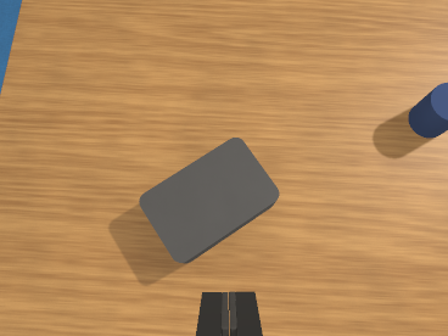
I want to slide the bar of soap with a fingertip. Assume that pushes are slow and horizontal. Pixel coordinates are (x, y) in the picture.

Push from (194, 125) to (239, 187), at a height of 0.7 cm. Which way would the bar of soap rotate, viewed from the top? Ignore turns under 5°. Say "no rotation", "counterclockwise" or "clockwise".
clockwise
